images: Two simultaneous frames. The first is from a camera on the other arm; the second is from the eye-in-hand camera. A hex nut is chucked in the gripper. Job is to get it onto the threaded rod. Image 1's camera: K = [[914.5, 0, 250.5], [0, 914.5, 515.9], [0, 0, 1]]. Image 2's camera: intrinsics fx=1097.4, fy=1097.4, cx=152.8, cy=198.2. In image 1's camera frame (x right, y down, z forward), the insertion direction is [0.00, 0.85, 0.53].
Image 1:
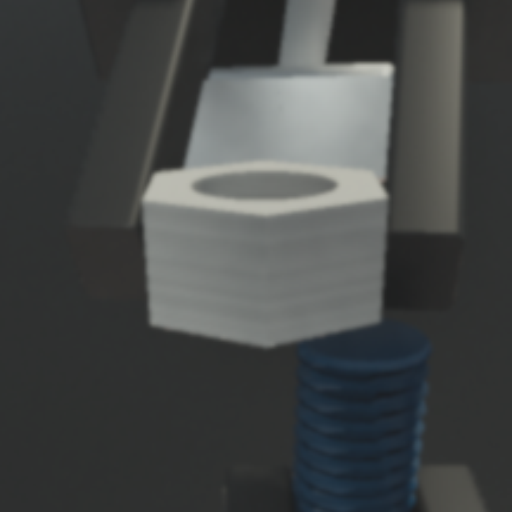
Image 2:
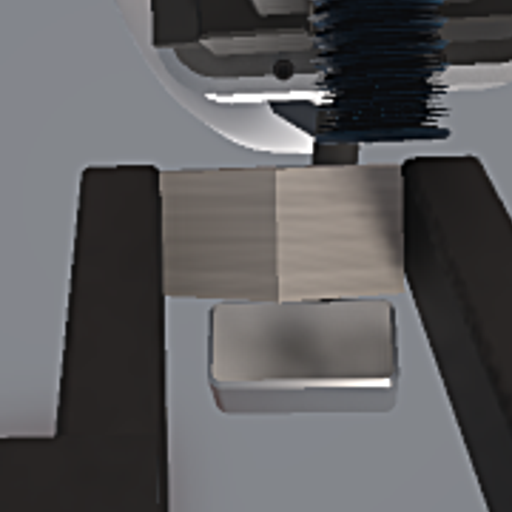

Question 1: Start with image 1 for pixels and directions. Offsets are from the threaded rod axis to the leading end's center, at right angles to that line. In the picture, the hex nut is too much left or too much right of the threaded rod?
Too much left
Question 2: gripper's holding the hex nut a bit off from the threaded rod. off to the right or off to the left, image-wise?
to the left
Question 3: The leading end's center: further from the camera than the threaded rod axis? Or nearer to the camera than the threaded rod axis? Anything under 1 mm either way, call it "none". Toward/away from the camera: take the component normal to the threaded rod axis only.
further
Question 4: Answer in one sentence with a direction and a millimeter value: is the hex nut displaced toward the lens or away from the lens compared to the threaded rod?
It is displaced 4.7 mm away from the lens.
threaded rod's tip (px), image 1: [364, 337]
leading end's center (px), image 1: [264, 303]
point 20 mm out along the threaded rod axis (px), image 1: [374, 195]
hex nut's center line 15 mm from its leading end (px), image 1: [264, 199]
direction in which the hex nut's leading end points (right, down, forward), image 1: [0.01, 0.86, 0.51]
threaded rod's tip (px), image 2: [382, 141]
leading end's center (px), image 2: [281, 167]
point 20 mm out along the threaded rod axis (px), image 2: [386, 279]
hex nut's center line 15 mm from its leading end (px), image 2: [283, 273]
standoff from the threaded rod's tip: 3.1 mm
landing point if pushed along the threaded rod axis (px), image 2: [280, 146]
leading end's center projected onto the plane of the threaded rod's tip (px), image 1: [264, 323]
